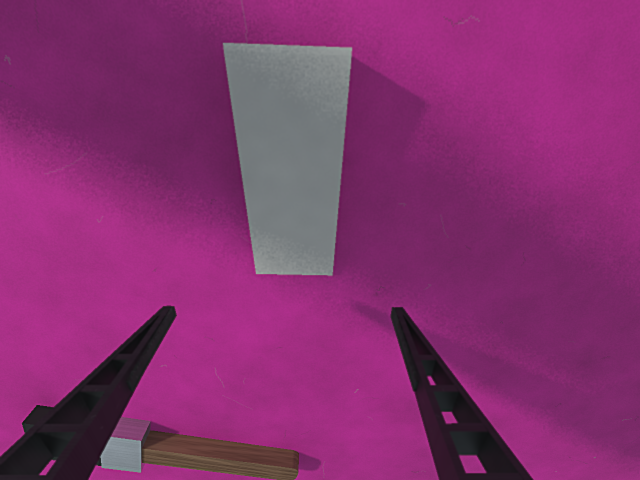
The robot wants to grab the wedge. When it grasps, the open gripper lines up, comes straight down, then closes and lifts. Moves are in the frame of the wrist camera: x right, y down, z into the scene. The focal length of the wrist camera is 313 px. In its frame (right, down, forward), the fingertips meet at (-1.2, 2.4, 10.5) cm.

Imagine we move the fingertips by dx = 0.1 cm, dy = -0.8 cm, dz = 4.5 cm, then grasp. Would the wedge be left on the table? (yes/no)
yes

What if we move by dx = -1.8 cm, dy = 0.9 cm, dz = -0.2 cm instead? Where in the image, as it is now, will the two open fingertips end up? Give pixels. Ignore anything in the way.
(118, 339) and (338, 340)

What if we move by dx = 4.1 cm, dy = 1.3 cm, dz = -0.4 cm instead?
(299, 354) and (521, 354)
